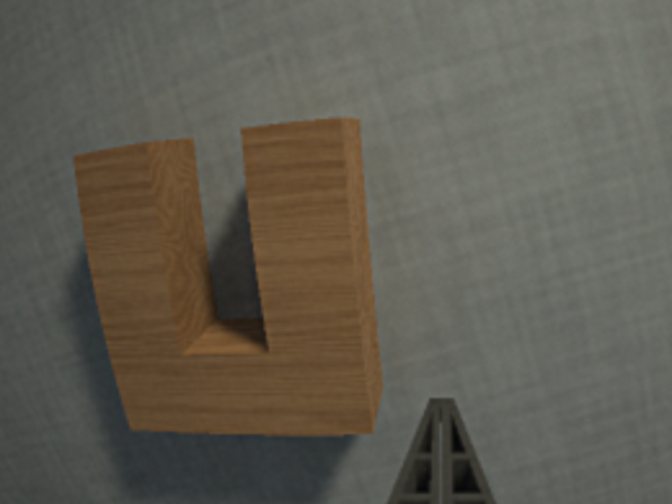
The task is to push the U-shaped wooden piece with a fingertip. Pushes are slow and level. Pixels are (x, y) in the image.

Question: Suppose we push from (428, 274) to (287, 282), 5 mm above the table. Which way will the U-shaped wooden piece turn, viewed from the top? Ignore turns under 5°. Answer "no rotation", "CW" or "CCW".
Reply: no rotation
